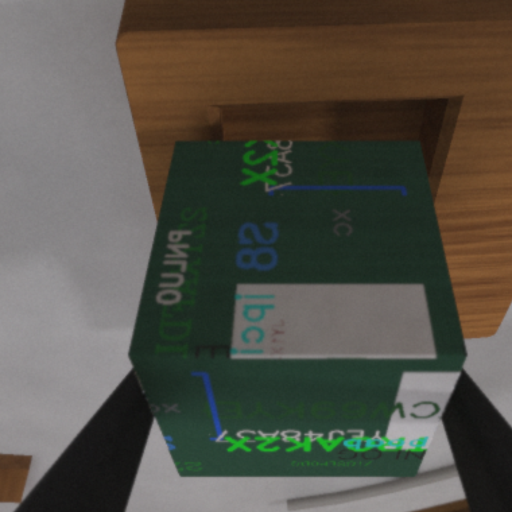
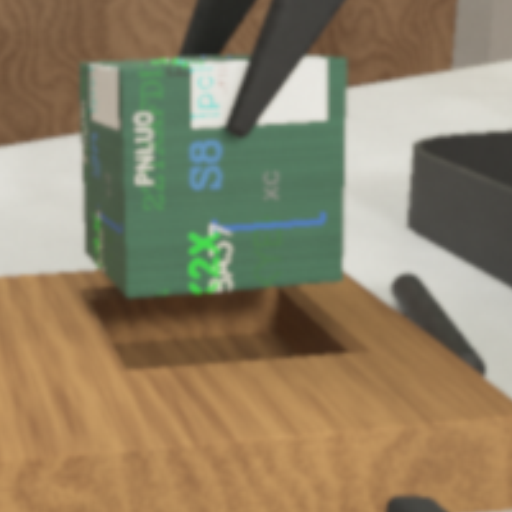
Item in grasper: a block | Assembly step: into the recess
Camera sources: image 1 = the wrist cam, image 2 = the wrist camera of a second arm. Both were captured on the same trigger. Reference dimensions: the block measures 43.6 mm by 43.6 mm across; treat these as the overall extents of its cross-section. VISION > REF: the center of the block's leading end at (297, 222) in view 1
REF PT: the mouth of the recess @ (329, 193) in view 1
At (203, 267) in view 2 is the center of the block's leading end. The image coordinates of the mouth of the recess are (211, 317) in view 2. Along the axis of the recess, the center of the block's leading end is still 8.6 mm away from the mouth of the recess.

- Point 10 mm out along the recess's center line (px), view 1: (336, 227)
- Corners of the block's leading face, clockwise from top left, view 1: (175, 139), (419, 139), (390, 285), (204, 285)
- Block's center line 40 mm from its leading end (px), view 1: (297, 405)
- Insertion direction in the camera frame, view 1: [-0.09, -0.74, 0.67]
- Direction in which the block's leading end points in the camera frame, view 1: [0.00, -0.74, 0.67]
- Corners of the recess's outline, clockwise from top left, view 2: (87, 291), (278, 277), (356, 348), (129, 366)
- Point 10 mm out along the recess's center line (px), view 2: (212, 272)
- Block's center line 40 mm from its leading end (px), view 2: (202, 78)
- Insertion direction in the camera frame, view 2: [0.04, 0.95, 0.30]
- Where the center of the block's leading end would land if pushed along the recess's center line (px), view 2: (203, 305)
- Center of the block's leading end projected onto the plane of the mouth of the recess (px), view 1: (293, 193)
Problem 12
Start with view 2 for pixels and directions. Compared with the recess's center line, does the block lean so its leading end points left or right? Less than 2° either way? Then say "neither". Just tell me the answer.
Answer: neither
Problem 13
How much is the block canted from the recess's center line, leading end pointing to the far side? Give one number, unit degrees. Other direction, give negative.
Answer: -5
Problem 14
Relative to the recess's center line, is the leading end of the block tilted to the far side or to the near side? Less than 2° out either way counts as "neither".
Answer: Near side
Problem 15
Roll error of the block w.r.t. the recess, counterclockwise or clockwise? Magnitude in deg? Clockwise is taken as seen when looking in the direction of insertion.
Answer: Counterclockwise, 1°
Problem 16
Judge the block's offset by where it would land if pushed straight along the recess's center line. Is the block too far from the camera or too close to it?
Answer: Too far from the camera, by 7.7 mm.
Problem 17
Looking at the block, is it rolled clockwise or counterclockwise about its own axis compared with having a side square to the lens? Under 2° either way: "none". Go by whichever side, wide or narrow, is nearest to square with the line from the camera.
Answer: Counterclockwise
